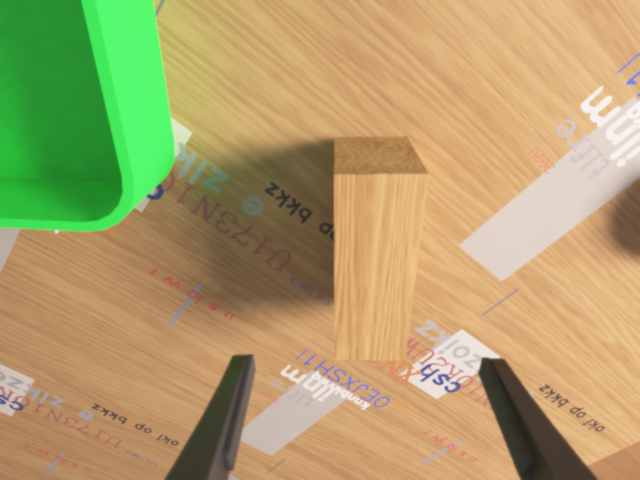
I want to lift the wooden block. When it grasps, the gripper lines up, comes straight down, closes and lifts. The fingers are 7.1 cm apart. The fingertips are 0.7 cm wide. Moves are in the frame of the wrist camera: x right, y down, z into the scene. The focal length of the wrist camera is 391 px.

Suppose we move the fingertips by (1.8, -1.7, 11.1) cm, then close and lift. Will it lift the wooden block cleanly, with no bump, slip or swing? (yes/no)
yes

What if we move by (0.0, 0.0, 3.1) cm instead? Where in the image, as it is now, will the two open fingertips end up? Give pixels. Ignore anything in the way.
(268, 337) and (447, 339)

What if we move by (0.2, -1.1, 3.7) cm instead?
(275, 306) and (448, 308)

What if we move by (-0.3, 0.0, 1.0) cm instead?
(250, 352) and (457, 354)
